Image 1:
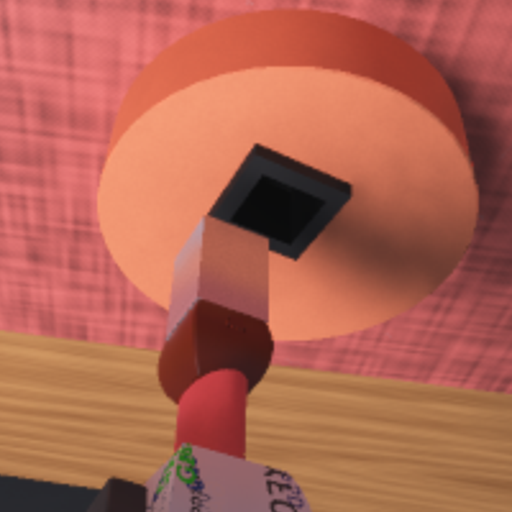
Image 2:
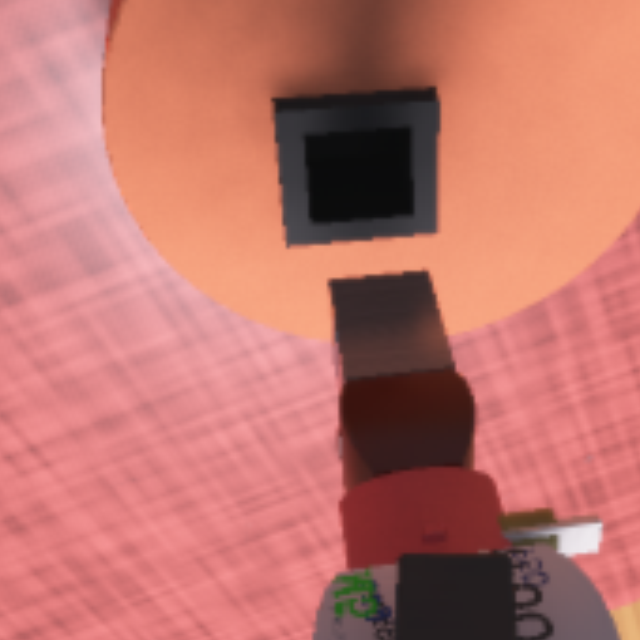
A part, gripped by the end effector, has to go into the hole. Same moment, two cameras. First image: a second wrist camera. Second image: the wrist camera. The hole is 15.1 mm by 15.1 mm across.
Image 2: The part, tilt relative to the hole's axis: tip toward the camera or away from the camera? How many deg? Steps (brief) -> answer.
If it were straight, the part would be seen about 40° from end-on
It's seen about 39° from end-on
Its back end leans 40 - 39 = 1° toward the camera, so its tip points away from the camera
Final answer: away, 1°
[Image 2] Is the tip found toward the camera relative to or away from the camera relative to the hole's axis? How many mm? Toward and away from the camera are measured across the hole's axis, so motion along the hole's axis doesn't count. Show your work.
Image 2: tip at [379, 311], hole at [360, 176]
Image 1: tip at [221, 247], hole at [277, 211]
Let g be the gap along the axis, d the offset away from image 2's camera, and s the offset to the right in image 2
s ≈ -1.4 mm
In image 2 it looks 18.6 mm out along the axis: 0.55 g + 0.83 d + 0.01 s = 18.6
In image 1 it looks 7.0 mm out along the axis: 0.69 g - 0.25 d + 0.68 s = 7.0
Solving: g = 15.8 mm, d = 11.9 mm
Final answer: away, 11.9 mm
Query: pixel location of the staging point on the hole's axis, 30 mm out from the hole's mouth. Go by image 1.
[274, 323]
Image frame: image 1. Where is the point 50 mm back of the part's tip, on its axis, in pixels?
[205, 488]
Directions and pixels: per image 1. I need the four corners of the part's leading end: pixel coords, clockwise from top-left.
[205, 214], [266, 238], [235, 276], [177, 255]
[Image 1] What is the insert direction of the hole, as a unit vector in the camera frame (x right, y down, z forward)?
[0.08, -0.75, 0.66]
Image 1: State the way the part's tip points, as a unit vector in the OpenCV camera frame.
[0.06, -0.76, 0.65]
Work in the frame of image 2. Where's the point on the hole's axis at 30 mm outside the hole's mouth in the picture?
[390, 311]
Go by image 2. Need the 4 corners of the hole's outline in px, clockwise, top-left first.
[303, 134], [413, 126], [413, 215], [310, 224]
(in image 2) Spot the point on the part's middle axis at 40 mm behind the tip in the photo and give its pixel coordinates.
[427, 537]
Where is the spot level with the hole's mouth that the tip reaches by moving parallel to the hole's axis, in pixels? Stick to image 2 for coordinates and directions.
[365, 243]
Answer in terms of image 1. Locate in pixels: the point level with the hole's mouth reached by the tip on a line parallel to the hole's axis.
[226, 191]
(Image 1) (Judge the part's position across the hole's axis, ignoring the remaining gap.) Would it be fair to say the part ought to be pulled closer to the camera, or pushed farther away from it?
pushed
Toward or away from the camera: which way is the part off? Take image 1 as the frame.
Toward the camera
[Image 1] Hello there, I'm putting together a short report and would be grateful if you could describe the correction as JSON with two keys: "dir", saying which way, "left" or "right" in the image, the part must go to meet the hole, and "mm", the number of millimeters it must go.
{"dir": "right", "mm": 10.8}
